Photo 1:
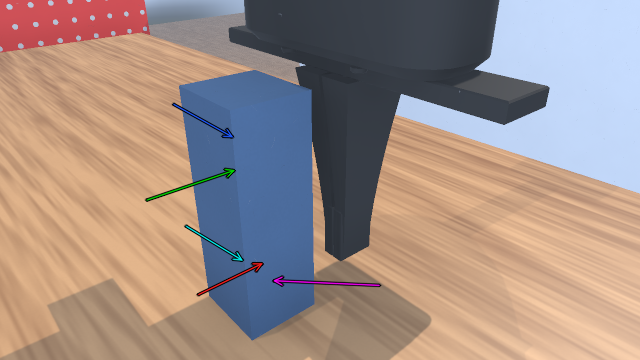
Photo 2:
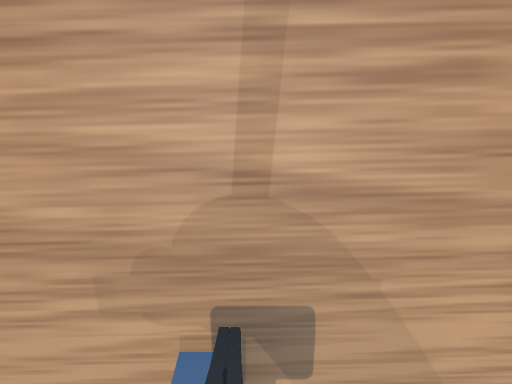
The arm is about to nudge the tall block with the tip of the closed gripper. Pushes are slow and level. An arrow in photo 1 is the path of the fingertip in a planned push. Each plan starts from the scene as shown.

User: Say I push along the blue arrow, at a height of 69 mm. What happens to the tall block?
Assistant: It starts to tip over.

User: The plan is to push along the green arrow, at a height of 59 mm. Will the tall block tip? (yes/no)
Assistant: yes
